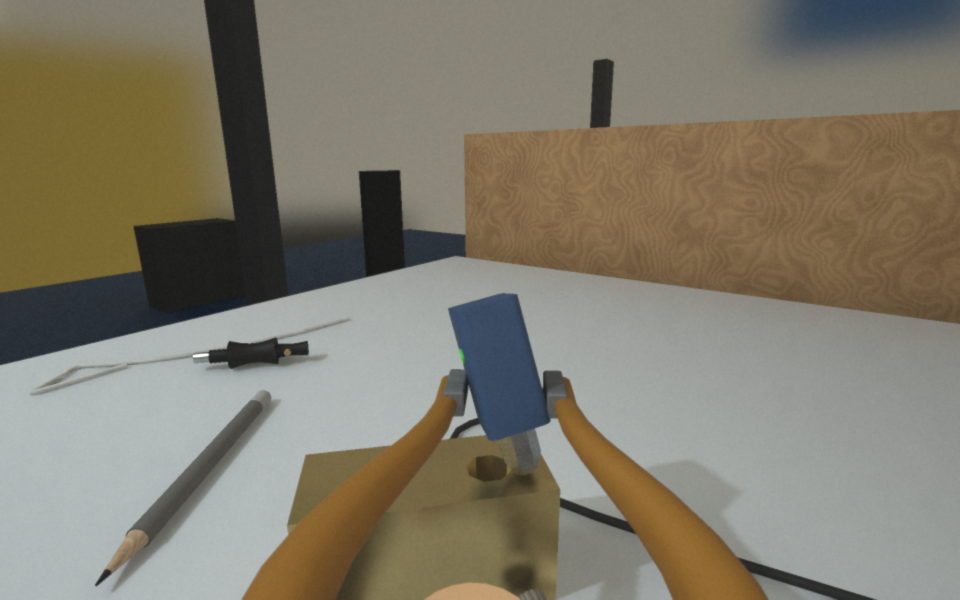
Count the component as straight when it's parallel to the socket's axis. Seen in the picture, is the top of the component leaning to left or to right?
left
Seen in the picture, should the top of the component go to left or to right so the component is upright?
right
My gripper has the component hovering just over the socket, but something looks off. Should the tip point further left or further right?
Further left.
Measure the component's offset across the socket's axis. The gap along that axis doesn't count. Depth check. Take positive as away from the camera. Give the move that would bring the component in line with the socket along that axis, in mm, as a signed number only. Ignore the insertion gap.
+3
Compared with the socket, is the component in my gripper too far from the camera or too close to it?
It's too close to the camera.
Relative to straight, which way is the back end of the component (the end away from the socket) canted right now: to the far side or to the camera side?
Far side
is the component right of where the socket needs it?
yes
